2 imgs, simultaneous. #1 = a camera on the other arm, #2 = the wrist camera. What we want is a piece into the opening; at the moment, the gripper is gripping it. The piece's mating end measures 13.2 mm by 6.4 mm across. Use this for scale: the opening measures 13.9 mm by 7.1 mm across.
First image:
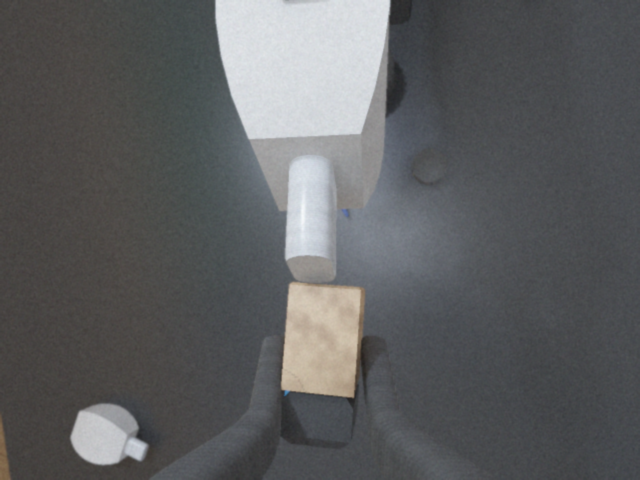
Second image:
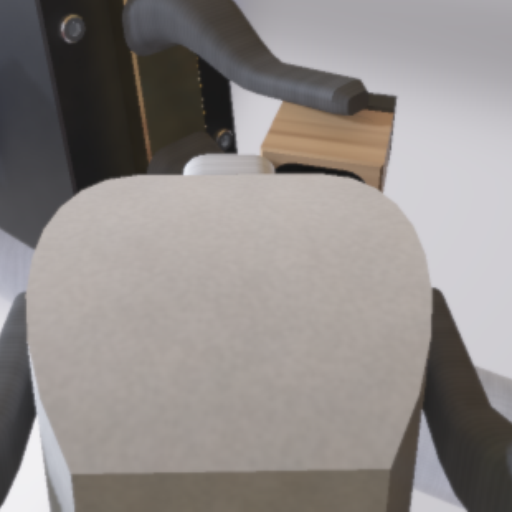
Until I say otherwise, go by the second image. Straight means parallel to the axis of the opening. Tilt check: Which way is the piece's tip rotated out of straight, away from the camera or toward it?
The tip is rotated 10° away from the camera.
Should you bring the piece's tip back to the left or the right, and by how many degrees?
The right, 13°
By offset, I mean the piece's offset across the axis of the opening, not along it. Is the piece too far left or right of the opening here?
left
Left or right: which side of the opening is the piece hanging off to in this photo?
left
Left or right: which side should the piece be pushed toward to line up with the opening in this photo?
right
